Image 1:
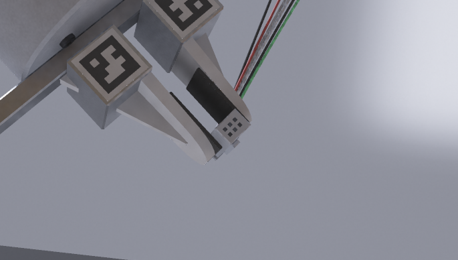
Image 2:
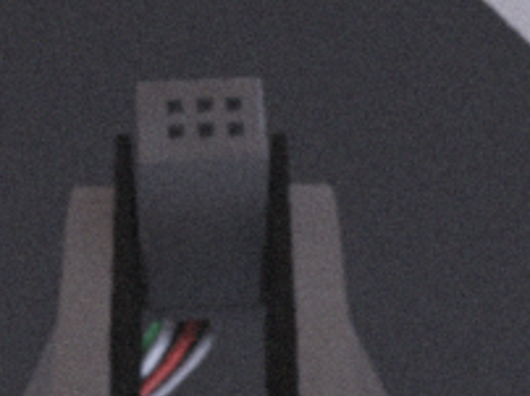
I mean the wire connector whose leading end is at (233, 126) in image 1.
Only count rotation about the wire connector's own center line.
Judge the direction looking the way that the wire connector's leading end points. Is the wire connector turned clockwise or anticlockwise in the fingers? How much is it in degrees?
2 deg clockwise
